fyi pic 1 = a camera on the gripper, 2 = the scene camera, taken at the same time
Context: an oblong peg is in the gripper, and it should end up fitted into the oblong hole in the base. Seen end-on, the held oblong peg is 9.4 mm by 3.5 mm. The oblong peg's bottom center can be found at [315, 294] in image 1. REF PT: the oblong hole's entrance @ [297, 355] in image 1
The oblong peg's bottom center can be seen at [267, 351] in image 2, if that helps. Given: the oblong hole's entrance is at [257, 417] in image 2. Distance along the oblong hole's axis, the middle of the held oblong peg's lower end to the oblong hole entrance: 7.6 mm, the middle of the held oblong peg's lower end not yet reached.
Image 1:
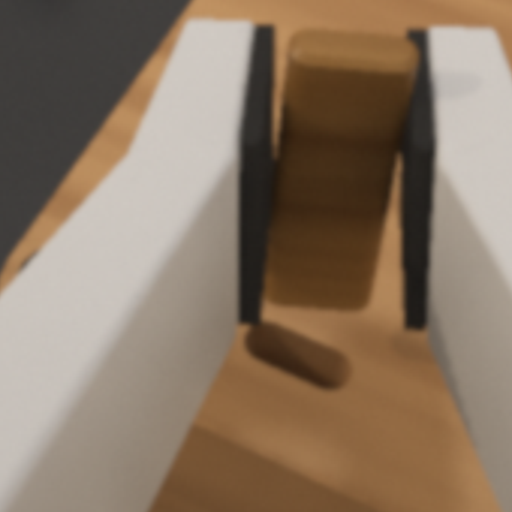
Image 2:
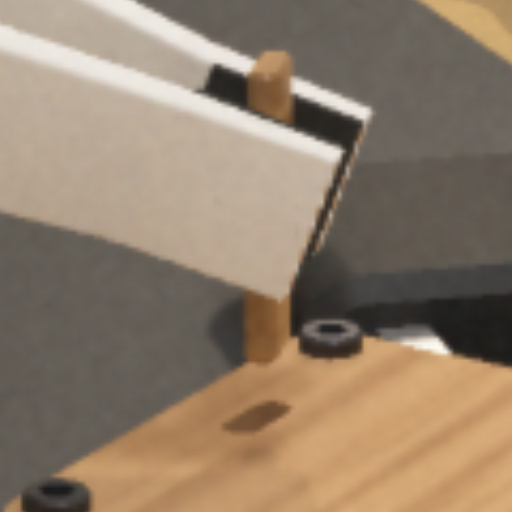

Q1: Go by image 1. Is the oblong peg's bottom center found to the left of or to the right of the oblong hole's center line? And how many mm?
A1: Right, 0.5 mm
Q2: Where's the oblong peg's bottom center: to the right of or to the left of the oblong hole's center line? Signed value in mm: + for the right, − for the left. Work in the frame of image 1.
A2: +0.5
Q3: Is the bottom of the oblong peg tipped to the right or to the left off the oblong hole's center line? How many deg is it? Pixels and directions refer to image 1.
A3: Right, 1.3°
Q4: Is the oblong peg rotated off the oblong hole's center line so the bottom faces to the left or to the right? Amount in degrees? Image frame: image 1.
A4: Right, 1.3°
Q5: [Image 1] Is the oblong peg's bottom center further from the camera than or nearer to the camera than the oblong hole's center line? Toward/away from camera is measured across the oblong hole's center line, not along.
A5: Further
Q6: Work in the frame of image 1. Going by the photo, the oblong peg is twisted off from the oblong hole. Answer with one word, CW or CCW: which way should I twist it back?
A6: CW
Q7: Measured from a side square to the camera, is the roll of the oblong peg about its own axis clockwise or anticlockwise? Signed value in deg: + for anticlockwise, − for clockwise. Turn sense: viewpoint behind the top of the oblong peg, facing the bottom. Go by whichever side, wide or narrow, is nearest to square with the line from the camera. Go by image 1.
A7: +5.6
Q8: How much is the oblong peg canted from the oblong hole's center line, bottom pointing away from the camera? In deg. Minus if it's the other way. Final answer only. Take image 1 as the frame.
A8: +1.7
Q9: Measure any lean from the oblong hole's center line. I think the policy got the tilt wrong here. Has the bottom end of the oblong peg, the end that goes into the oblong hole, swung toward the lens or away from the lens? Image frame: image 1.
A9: away
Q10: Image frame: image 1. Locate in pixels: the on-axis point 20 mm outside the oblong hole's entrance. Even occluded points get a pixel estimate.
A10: [325, 210]
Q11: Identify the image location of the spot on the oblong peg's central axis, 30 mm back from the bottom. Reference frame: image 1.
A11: [352, 54]
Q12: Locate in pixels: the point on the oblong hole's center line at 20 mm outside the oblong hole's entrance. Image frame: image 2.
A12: [263, 235]
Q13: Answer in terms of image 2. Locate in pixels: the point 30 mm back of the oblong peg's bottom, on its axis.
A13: [270, 71]
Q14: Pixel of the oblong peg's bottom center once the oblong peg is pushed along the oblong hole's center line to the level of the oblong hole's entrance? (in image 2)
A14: [265, 420]
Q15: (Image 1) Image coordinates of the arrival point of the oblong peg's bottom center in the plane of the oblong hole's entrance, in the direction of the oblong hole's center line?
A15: [305, 346]
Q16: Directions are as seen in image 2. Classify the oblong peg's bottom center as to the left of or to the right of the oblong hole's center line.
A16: Right
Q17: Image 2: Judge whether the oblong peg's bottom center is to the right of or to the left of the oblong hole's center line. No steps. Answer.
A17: Right
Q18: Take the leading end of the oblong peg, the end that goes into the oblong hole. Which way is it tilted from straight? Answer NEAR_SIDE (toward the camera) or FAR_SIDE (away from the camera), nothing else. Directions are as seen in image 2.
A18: NEAR_SIDE
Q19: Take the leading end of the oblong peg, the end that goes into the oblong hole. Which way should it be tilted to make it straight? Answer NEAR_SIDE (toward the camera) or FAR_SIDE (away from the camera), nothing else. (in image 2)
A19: FAR_SIDE
